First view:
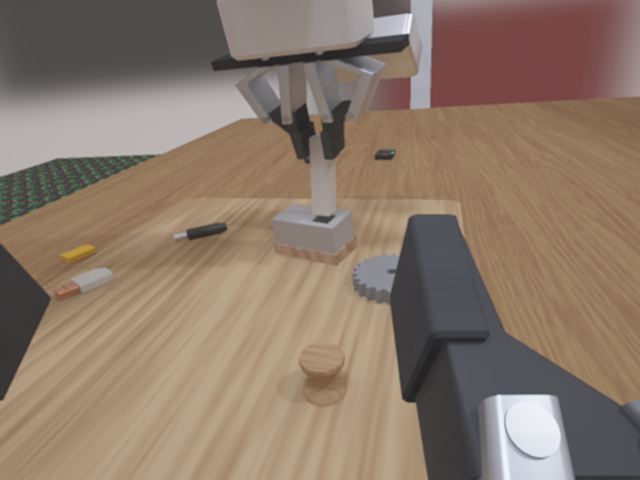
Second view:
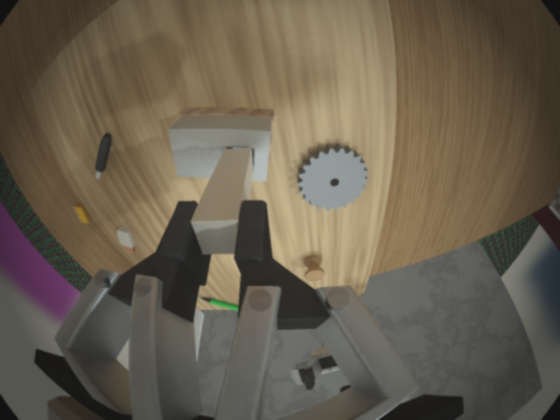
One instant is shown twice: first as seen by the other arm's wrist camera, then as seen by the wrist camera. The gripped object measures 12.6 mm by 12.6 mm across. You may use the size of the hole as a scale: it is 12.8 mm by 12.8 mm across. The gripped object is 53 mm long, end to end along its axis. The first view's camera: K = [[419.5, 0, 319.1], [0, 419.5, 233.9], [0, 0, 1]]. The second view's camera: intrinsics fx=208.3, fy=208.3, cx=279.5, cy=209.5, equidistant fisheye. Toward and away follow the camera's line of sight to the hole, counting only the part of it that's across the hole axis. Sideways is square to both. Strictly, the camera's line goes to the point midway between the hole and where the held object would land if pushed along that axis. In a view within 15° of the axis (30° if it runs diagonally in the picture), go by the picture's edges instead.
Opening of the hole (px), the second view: (240, 159)
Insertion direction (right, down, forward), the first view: [0.12, 0.88, 0.45]
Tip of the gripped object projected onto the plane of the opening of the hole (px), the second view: (240, 156)
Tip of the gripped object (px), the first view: (324, 212)
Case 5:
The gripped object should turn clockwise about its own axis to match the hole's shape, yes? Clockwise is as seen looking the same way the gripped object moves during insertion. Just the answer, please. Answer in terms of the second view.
Yes
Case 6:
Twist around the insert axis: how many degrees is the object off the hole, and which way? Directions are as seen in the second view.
6°, counterclockwise
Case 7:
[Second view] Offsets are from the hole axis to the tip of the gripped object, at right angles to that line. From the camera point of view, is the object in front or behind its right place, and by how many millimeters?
In front, 2 mm
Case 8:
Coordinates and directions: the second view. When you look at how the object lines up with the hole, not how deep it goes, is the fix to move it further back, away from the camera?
Yes
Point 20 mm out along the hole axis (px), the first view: (320, 191)
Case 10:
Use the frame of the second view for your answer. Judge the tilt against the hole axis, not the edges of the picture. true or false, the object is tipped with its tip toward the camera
false
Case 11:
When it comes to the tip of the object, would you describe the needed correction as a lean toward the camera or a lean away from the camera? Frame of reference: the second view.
Toward
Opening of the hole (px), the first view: (323, 218)
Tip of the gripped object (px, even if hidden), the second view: (239, 160)
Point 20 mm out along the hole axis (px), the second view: (233, 183)
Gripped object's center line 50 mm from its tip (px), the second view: (219, 232)
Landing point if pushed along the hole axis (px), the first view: (324, 217)
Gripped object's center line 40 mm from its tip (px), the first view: (322, 155)
